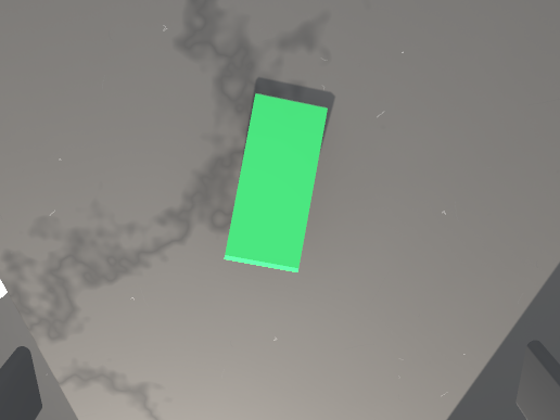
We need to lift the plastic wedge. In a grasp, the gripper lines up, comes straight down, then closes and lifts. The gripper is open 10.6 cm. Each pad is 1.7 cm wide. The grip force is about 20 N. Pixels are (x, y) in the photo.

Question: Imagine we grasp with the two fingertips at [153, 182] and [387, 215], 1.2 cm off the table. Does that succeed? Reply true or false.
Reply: true
